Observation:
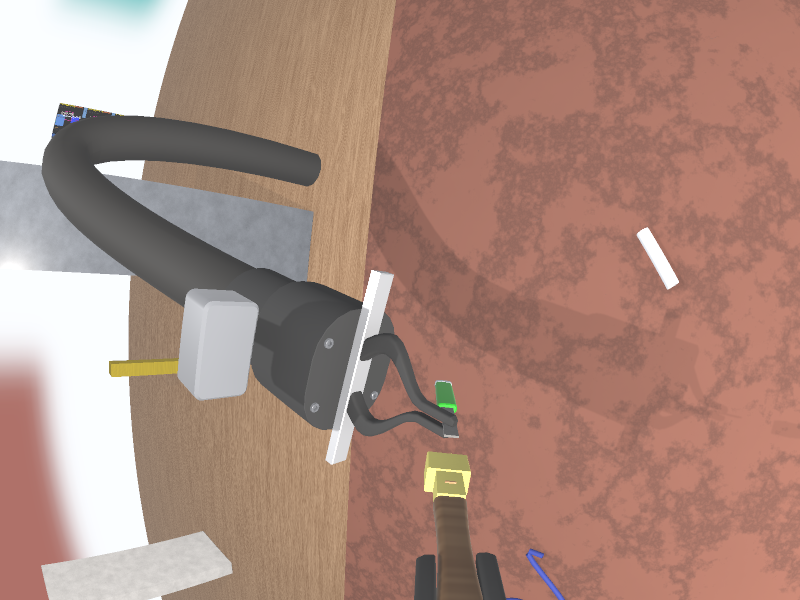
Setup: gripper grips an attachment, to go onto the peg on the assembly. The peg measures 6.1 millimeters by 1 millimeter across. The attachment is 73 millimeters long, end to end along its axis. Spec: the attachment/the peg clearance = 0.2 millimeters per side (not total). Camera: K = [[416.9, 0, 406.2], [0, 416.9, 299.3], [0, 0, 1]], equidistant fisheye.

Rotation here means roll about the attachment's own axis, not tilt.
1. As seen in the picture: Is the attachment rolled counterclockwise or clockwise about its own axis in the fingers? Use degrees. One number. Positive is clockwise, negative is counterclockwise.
8.1
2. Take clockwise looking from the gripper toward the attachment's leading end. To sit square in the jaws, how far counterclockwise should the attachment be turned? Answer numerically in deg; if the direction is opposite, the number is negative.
8.1
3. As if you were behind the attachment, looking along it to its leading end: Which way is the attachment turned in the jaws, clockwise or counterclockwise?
Clockwise
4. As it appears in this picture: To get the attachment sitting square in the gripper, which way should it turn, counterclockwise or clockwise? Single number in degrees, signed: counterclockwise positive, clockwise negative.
8.1
